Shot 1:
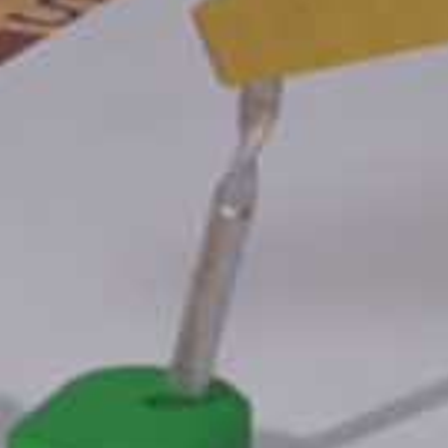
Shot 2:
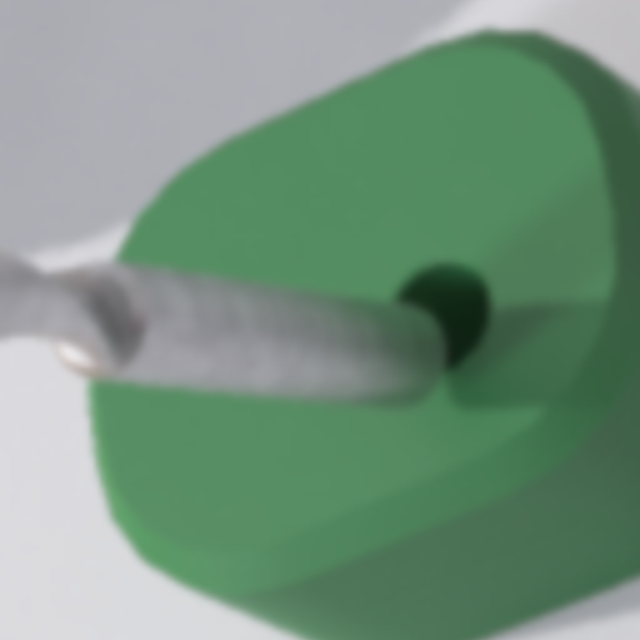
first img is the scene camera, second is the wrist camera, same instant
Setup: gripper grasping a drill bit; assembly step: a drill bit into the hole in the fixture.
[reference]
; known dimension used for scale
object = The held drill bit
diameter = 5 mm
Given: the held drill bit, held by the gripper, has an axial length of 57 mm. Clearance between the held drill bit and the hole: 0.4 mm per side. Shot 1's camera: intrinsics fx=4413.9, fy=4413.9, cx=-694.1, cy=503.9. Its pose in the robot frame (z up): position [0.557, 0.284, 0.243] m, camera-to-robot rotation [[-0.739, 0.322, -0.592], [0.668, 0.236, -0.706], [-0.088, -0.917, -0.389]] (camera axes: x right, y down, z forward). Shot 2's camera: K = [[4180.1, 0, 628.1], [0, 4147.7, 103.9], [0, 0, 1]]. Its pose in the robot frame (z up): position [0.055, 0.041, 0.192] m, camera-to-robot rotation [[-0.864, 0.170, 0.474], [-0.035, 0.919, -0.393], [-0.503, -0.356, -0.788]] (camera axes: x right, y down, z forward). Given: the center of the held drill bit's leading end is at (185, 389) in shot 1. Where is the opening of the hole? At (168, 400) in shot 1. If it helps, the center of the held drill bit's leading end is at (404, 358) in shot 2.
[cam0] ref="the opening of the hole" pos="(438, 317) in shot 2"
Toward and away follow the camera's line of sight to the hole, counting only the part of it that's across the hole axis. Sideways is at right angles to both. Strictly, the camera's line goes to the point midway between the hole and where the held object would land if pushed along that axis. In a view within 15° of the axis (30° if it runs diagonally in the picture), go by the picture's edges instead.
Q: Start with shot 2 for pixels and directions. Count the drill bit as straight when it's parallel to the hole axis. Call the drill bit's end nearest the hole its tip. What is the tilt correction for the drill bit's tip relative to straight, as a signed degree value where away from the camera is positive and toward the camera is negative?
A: -10°
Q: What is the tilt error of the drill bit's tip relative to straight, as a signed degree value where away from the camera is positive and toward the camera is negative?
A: +10°
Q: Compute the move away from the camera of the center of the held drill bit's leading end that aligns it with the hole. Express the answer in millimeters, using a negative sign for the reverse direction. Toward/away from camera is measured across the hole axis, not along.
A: 1.3
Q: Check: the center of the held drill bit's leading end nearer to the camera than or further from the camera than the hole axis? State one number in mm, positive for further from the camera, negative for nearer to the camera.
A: -1.3
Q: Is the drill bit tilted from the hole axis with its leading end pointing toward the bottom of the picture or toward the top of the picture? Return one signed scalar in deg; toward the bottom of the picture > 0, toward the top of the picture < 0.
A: -11
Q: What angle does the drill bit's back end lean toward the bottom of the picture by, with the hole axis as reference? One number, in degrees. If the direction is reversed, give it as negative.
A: 11
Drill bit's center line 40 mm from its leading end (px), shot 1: (261, 95)
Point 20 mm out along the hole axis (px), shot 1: (166, 246)
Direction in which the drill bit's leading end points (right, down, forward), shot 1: [-0.11, 0.84, 0.53]
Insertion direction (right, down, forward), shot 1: [0.09, 0.92, 0.39]
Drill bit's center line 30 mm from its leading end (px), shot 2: (29, 310)
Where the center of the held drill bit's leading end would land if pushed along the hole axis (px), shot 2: (430, 372)
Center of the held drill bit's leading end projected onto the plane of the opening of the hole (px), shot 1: (185, 406)
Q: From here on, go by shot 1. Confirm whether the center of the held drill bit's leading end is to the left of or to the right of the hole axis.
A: Right
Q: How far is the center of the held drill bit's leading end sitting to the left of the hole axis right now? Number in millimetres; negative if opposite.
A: -2.0
